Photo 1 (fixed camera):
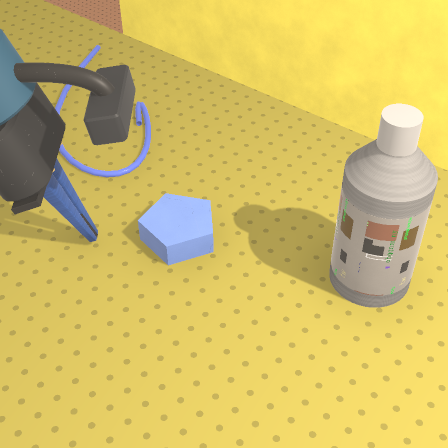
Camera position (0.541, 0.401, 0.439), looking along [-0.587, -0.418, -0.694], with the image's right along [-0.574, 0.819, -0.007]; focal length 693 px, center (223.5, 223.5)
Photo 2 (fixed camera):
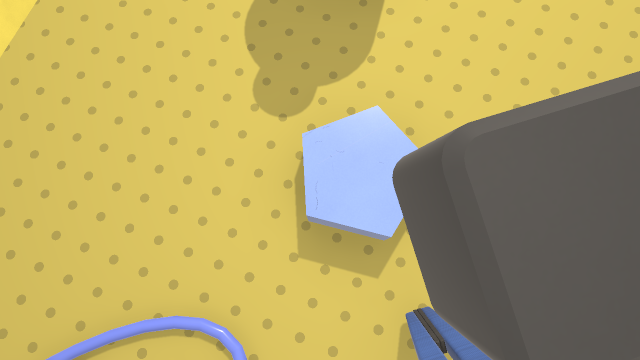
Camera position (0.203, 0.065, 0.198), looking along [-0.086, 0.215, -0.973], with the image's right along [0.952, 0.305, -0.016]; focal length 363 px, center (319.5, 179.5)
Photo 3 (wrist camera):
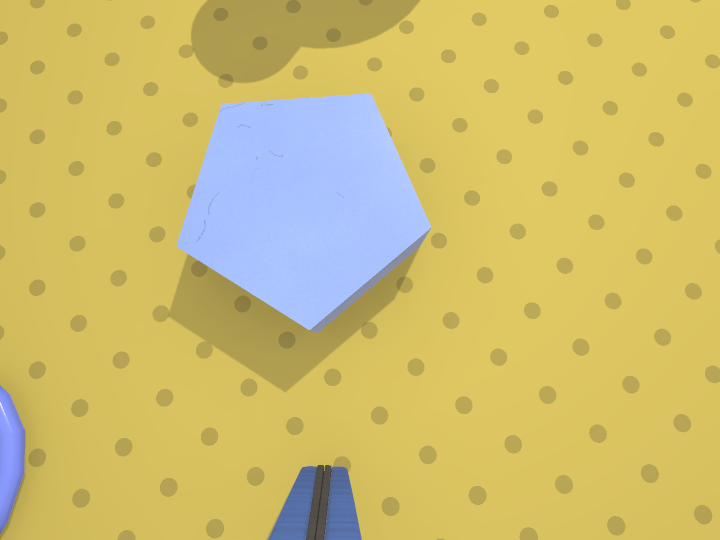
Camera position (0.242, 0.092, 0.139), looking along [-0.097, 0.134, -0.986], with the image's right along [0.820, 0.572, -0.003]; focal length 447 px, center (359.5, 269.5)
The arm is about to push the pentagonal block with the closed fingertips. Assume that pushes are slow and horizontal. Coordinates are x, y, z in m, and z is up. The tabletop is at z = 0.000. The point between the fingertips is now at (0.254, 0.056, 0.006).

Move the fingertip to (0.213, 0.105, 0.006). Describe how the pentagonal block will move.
It slides along with almost no turn.

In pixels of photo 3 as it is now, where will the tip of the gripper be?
(309, 254)

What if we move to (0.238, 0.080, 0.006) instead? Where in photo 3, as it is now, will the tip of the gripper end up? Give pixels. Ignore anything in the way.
(327, 370)

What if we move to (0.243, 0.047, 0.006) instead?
(273, 482)

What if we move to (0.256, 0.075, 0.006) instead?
(368, 422)
